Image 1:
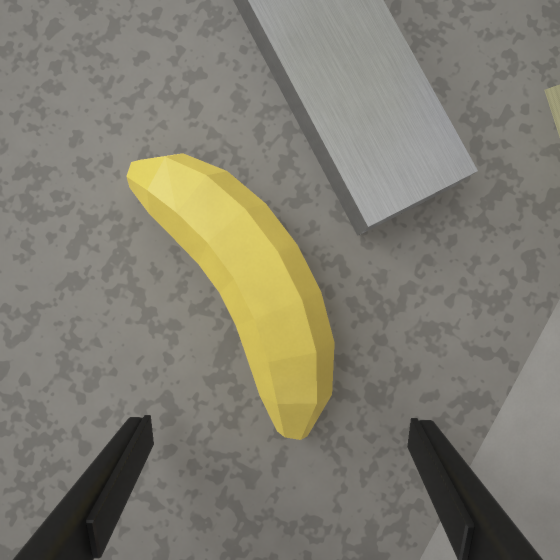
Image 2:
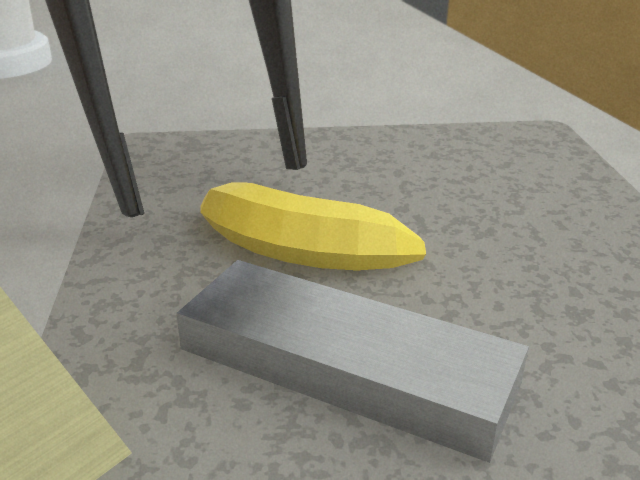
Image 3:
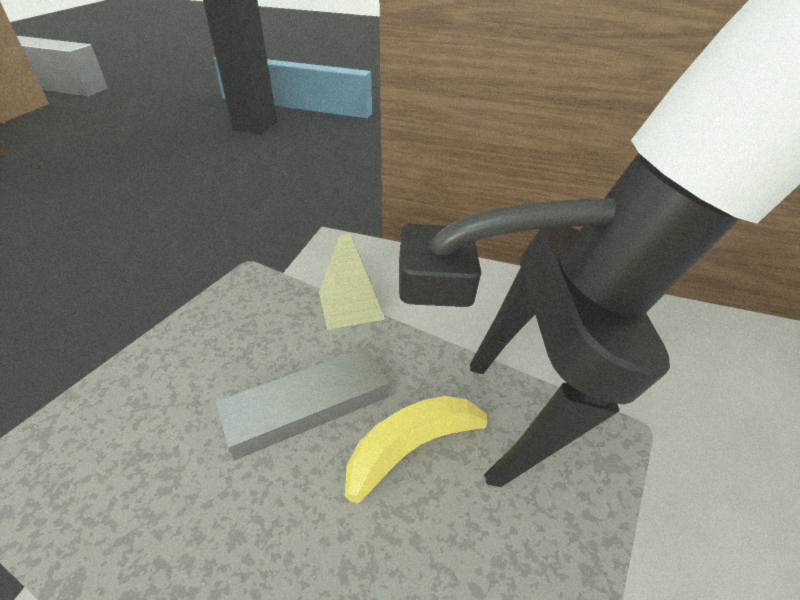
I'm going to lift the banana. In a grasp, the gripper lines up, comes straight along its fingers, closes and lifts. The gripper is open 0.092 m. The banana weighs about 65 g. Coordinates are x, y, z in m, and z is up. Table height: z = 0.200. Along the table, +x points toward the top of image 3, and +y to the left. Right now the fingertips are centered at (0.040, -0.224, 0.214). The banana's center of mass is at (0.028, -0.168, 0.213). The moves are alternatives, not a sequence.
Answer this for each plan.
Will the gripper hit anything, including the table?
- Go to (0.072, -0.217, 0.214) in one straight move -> No
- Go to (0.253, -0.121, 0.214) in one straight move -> Yes
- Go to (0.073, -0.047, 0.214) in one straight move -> Yes
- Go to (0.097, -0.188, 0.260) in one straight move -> No
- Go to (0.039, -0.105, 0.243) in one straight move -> No
